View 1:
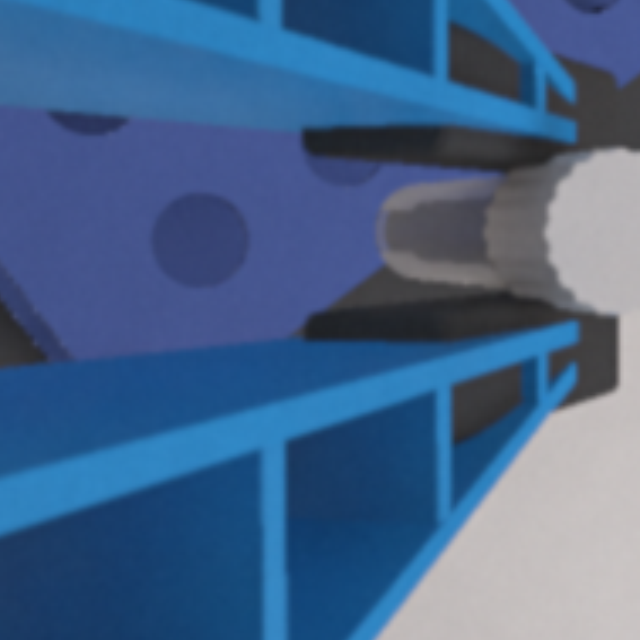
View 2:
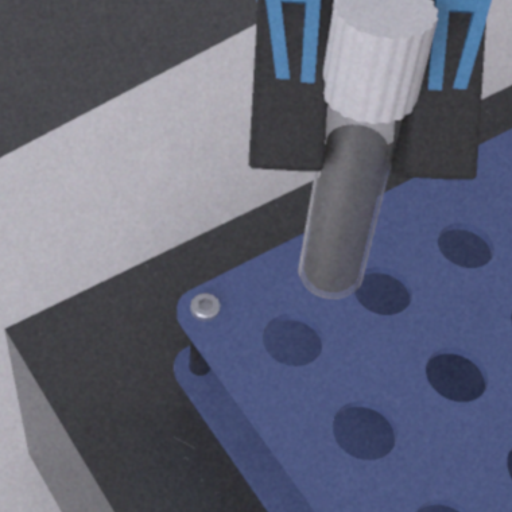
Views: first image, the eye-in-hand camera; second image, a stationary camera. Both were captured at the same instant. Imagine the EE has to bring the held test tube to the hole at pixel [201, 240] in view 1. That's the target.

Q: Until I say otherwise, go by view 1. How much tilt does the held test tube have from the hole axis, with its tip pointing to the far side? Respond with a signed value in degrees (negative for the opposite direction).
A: 6

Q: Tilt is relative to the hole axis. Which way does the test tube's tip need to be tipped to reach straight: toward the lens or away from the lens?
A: Toward the lens, by 6°.

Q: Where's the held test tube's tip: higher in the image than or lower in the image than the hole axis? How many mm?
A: Higher, 1 mm

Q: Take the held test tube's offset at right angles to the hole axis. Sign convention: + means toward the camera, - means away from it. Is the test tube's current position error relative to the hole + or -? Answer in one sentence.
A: The error is -.

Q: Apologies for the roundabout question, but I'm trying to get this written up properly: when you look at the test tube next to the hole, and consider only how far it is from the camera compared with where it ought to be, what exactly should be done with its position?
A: Move it closer to the camera
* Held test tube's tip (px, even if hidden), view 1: (419, 231)
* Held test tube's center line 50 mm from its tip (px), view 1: (613, 231)
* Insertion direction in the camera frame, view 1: [-0.55, 0.01, 0.83]
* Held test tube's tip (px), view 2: (329, 276)
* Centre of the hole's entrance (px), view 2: (293, 339)
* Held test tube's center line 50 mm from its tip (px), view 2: (383, 19)
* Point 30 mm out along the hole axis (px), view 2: (313, 250)
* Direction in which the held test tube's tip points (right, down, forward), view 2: [-0.04, 0.70, 0.71]
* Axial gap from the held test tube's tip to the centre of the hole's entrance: 40 mm
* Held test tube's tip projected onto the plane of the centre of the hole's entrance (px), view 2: (299, 396)
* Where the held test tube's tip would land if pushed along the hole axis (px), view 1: (298, 232)

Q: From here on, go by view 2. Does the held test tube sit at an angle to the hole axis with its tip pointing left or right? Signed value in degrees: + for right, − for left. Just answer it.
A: 2

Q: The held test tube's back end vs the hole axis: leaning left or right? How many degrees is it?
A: Left, 2 degrees
